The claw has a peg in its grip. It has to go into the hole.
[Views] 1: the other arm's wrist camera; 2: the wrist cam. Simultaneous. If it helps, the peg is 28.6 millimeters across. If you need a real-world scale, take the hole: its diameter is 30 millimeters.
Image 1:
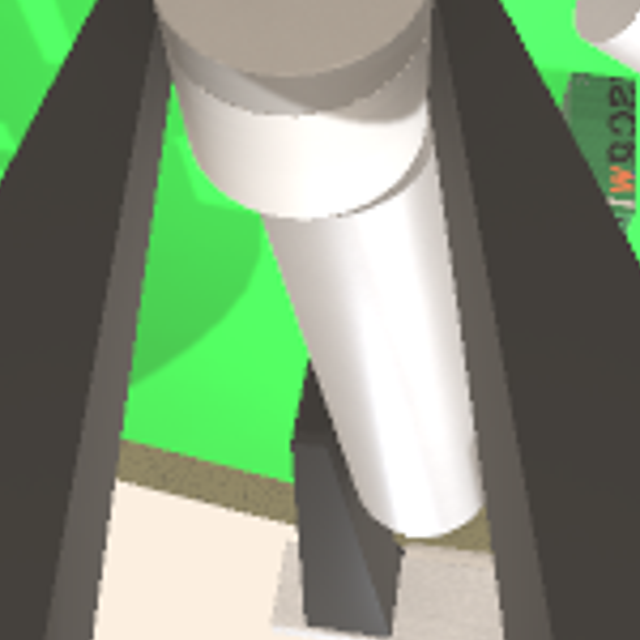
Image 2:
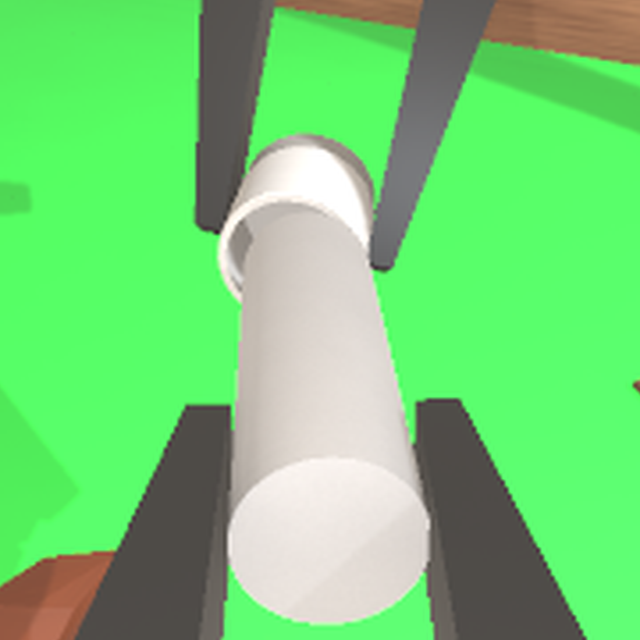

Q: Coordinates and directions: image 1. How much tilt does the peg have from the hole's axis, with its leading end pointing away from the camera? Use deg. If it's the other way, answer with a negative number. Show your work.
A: Leading end at [337, 137]
50 mm back along its center line: [386, 324]
If it were straight, that would be at [346, 285]
The difference has a component of 43.6 px toward the camera
At about 5.35 px/mm, that's 43.6 / 5.35 = 8.1 mm
Its tail end leans asin(8.1 / 50) = 9° that way, so its leading end points away from the camera
=> 9

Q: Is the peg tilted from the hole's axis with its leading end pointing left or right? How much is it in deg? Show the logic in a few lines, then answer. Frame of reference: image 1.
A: Leading end at [337, 137]
50 mm back along its center line: [386, 324]
If it were straight, that would be at [346, 285]
The difference has a component of 35.9 px right
At about 5.73 px/mm, that's 35.9 / 5.73 = 6.3 mm
Its tail end leans asin(6.3 / 50) = 7° that way, so its leading end points left
=> Left, 7 deg
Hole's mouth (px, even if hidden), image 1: [305, 113]
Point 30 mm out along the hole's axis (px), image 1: [315, 213]
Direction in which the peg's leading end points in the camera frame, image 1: [-0.19, -0.70, -0.69]
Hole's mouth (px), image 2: [290, 262]
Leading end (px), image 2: [306, 274]
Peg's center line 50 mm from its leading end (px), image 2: [315, 373]
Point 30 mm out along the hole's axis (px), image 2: [270, 331]
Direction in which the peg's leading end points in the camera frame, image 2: [-0.04, -0.52, 0.85]
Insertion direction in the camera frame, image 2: [0.12, -0.62, 0.77]
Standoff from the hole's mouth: 5.3 mm
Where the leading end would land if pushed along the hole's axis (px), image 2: [309, 262]
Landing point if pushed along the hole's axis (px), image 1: [336, 117]
